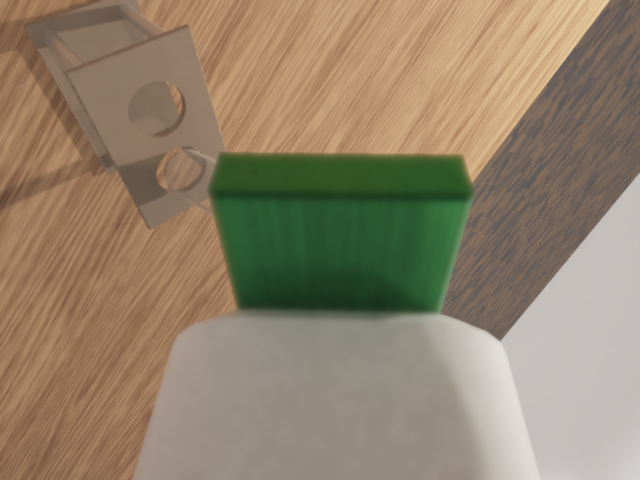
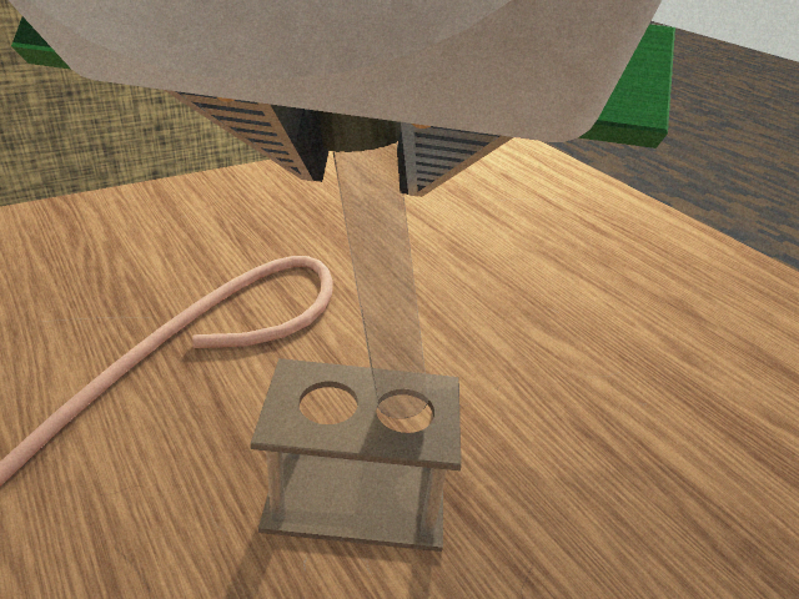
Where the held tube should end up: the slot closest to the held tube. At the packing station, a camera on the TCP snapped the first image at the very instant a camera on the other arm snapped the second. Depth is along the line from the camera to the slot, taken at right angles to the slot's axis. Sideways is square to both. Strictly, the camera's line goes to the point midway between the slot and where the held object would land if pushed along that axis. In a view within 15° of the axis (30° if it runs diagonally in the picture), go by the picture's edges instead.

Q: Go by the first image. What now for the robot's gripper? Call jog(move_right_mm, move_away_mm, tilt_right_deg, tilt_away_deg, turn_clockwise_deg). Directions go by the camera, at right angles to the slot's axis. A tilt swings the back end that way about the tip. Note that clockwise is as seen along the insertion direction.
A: jog(-0.4, 0.9, -10, 10, 0)
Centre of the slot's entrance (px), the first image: [182, 170]
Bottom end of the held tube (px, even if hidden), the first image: [185, 171]
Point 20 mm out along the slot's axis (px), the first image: [209, 198]
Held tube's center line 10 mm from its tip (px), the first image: [199, 179]
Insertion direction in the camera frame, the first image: [-0.62, -0.55, 0.56]
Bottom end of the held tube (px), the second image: [403, 403]
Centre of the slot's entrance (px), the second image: [405, 410]
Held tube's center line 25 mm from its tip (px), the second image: [393, 337]
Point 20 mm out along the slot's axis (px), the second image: [411, 363]
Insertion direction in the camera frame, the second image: [-0.08, 0.80, 0.59]
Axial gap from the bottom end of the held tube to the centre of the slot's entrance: 2.8 mm
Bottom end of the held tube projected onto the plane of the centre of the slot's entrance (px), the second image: [402, 409]
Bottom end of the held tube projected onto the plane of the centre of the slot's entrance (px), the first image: [181, 168]
